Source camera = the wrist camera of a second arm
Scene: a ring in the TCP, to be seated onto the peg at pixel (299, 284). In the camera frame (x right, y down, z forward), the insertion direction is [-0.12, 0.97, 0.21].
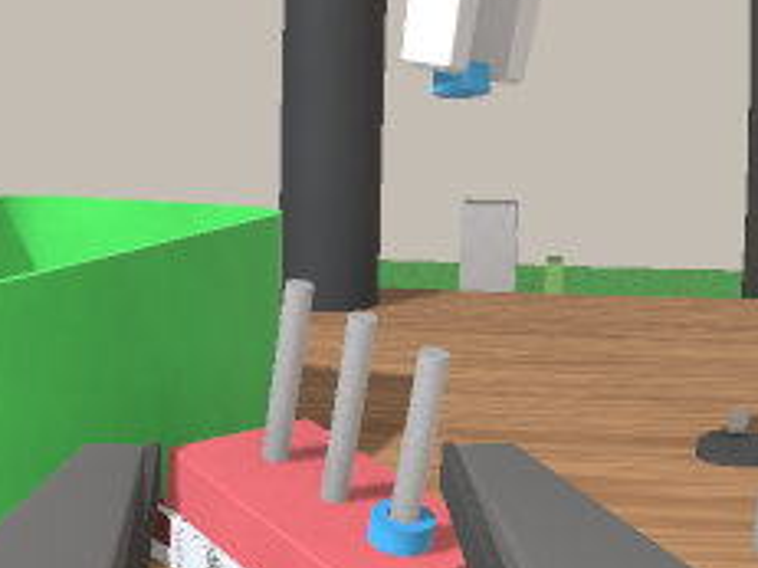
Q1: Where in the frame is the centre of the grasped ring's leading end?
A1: (462,93)

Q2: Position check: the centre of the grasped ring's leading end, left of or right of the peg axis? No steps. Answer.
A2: Right

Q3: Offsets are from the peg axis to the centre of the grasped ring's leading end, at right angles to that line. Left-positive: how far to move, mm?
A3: 30 mm

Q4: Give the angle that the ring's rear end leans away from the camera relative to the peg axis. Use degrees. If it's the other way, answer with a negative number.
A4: +19

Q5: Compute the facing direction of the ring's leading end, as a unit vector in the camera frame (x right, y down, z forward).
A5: [0.03, 0.99, -0.13]

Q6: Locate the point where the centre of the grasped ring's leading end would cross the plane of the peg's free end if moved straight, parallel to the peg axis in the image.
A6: (434,270)

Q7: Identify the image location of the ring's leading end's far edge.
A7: (462,98)

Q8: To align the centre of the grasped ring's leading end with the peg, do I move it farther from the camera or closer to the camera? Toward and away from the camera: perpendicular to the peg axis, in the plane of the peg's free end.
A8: Closer

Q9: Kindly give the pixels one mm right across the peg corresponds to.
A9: 4.6
